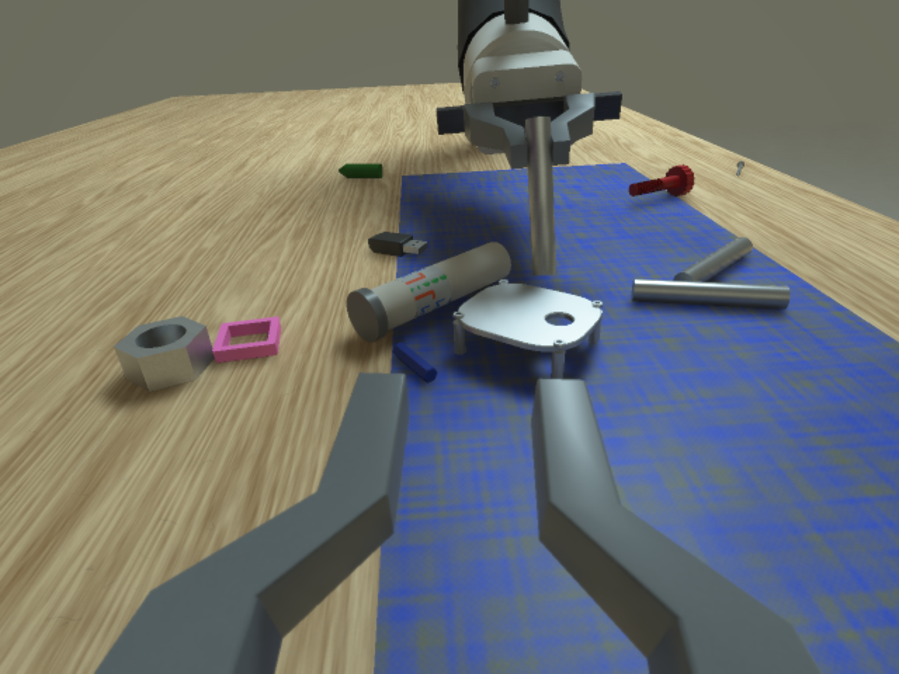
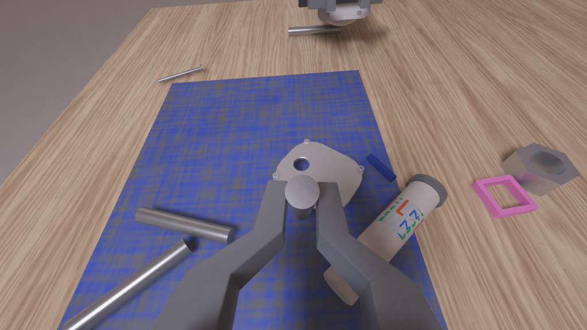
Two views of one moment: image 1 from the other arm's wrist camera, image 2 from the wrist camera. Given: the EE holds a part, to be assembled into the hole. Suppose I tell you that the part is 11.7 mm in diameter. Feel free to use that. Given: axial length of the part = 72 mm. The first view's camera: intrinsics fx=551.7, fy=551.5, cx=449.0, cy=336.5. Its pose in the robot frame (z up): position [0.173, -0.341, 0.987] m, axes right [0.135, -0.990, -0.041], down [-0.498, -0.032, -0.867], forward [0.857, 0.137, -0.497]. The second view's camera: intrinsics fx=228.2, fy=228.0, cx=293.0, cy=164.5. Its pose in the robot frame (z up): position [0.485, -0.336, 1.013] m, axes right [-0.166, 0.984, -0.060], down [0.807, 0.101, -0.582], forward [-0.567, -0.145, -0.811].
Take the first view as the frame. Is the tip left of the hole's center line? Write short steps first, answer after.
Tip at [544, 274], hole at [559, 318]
Gap along the axis ≈ 3.5 mm
Pushed straight in, it lands at [544, 280]
Its miss has a component of 17.2 px left
Scale that way ≈ 2.21 px/mm
Offset = 17.2 / 2.21 = 7.8 mm
Final answer: yes

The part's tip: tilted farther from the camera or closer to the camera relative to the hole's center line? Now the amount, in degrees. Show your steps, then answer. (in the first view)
If it were straight, the part would be seen about 67° from end-on
It's seen about 85° from end-on
Its back end leans 85 - 67 = 18° farther from the camera, so its tip points closer to the camera
Final answer: closer, 18 deg

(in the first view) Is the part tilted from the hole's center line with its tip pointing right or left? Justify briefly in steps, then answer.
Tip at [544, 274]
50 mm back along its center line: [540, 167]
If it were straight, that would be at [549, 169]
The difference has a component of 10.6 px left
At about 2.22 px/mm, that's 10.6 / 2.22 = 4.8 mm
Its back end leans asin(4.8 / 50) = 6° that way, so its tip points right
Final answer: right

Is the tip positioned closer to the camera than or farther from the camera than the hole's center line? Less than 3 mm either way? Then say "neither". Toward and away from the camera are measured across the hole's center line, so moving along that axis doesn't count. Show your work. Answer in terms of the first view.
The first view: tip at [544, 274], hole at [559, 318]
The second view: tip at [301, 210], hole at [301, 163]
Let g be the gap along the axis, d the offset away from the first view's camera, and s the offset to the right in the first view
s ≈ -7.8 mm
In the first view it looks 21.2 mm out along the axis: 0.88 g + 0.47 d + 0.01 s = 21.2
In the second view it looks -30.0 mm out along the axis: 0.59 g - 0.79 d + 0.19 s = -30.0
Solving: g = 3.5 mm, d = 38.7 mm
Final answer: farther

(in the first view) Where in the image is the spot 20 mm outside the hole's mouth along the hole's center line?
[562, 275]

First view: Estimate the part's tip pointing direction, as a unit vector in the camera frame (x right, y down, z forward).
[0.08, 0.98, 0.18]

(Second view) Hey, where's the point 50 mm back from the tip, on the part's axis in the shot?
[301, 200]

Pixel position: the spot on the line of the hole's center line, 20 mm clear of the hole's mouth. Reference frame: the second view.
[300, 146]

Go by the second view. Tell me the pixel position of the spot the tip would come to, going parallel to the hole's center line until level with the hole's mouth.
[301, 213]

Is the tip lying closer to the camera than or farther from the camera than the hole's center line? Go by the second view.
closer

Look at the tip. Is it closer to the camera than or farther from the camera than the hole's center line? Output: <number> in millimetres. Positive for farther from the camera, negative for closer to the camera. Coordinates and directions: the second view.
-39.6
